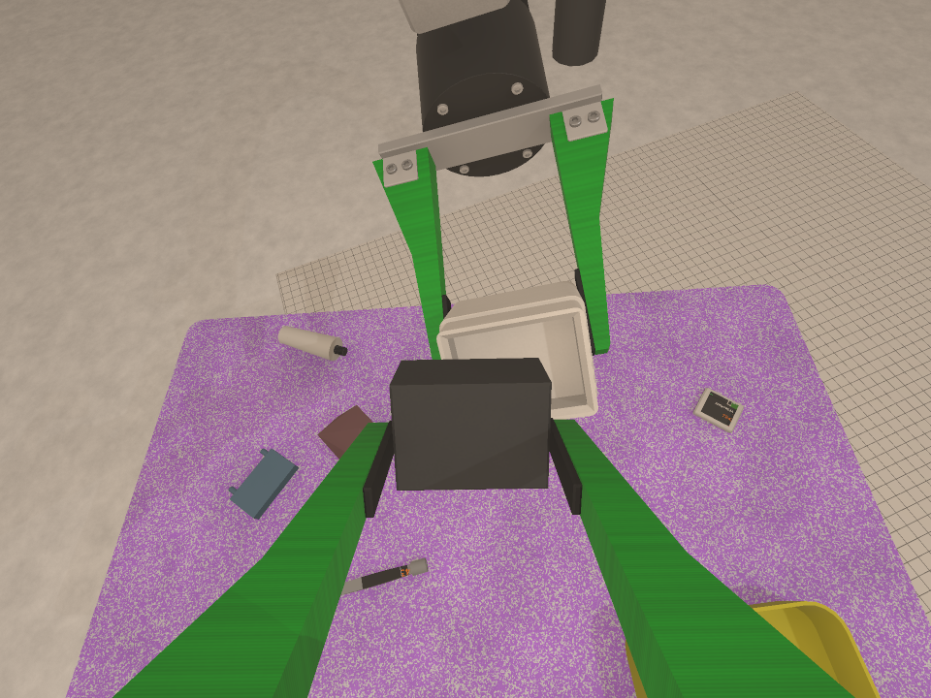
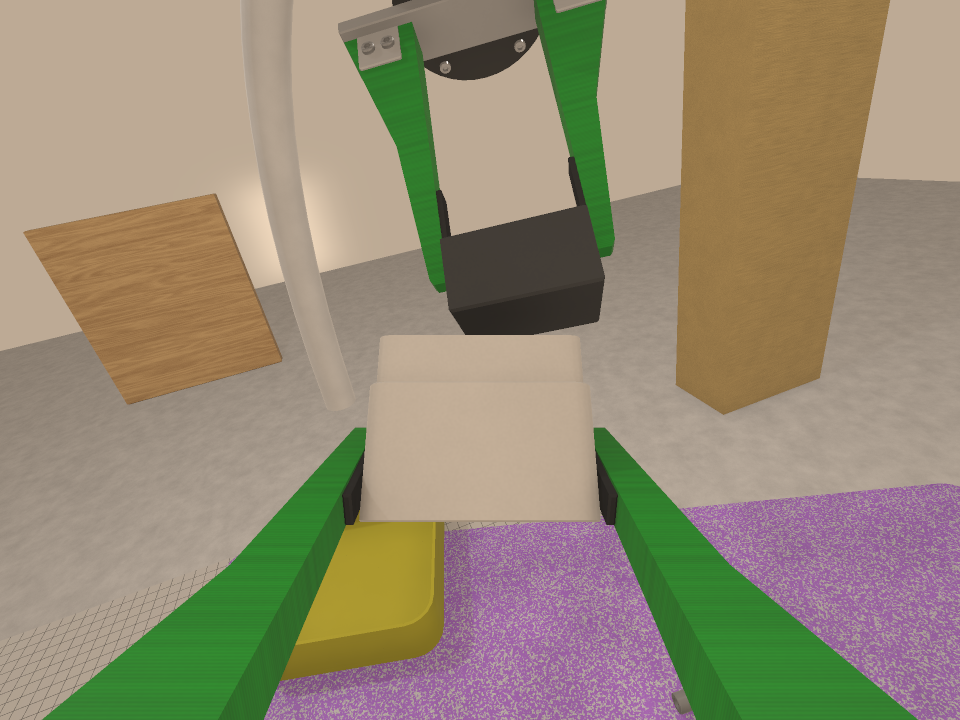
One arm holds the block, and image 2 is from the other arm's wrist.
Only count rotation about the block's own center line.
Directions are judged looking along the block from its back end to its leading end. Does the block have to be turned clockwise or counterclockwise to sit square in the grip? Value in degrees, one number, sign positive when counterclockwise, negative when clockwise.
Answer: 0
